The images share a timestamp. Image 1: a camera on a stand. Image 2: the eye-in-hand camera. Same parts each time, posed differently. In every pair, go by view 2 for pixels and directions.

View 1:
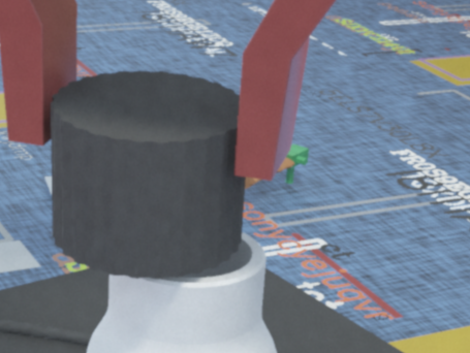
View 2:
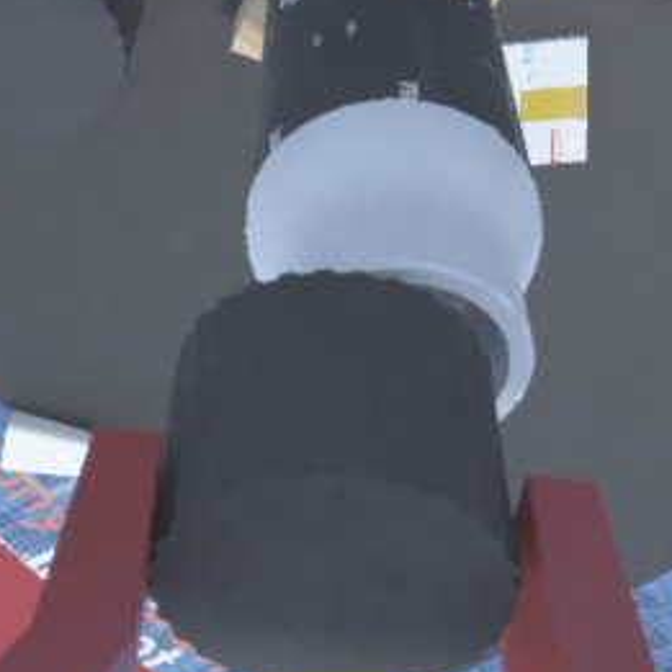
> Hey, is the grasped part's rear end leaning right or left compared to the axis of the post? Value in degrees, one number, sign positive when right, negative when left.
0
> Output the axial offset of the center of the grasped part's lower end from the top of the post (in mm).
3.1

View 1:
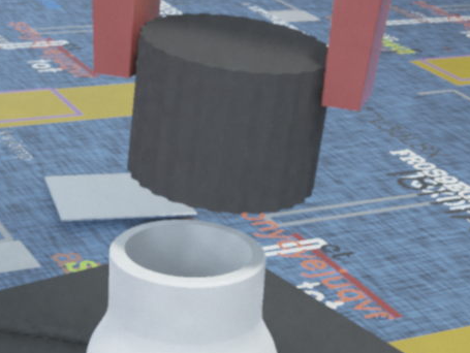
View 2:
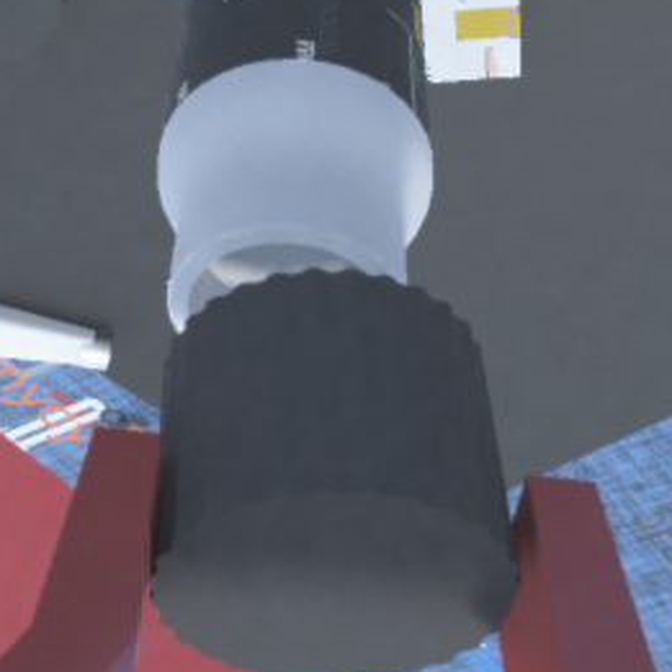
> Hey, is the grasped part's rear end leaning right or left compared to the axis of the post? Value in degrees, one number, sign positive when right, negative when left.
4
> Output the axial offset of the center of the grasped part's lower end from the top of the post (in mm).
15.8

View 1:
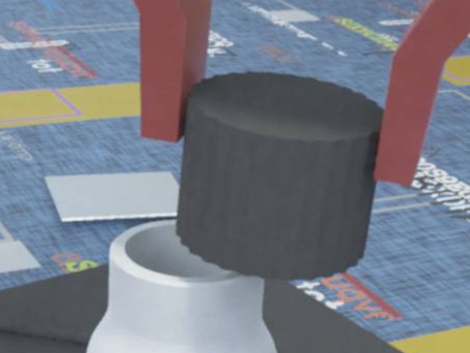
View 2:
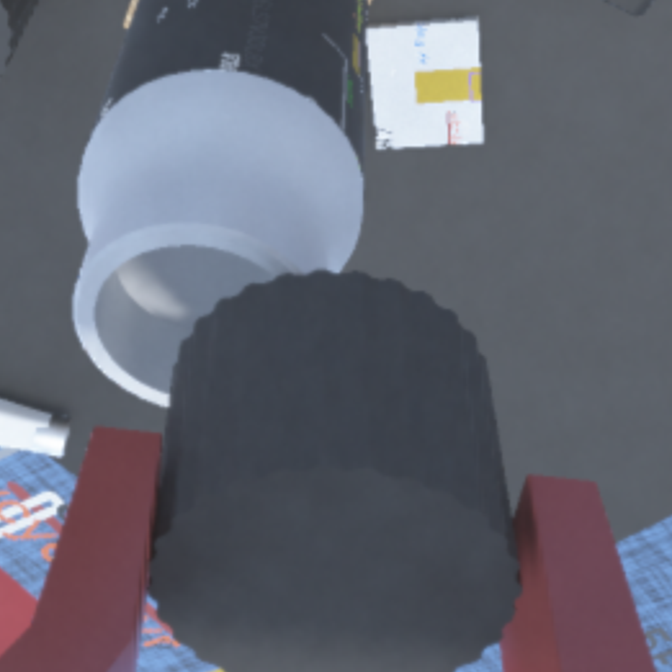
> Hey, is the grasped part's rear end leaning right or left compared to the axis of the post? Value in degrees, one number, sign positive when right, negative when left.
3
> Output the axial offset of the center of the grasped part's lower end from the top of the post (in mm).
6.8

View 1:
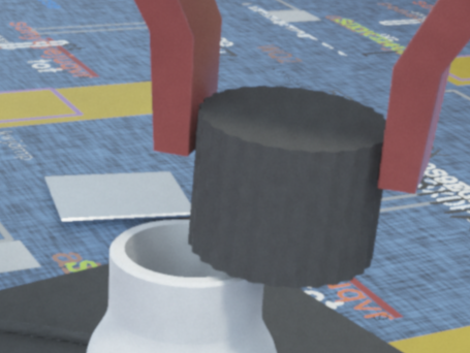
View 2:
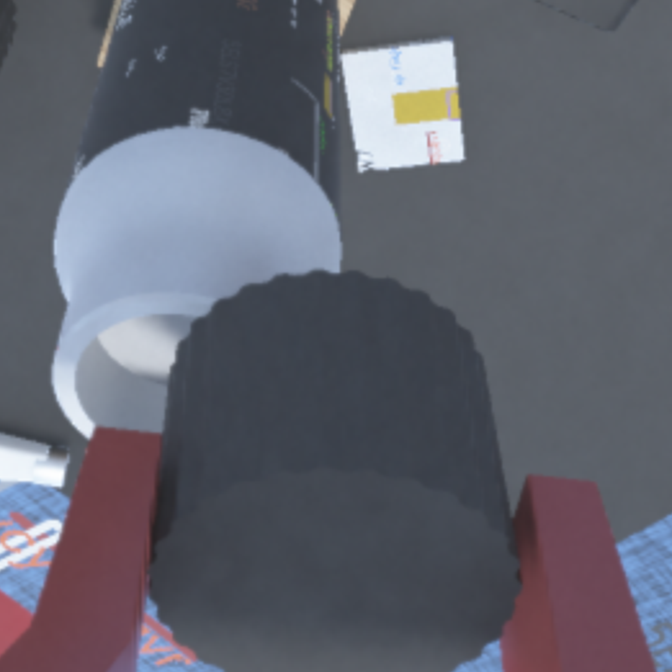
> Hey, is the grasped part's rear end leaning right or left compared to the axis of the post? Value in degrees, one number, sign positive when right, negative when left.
2
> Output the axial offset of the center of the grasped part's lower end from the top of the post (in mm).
2.1
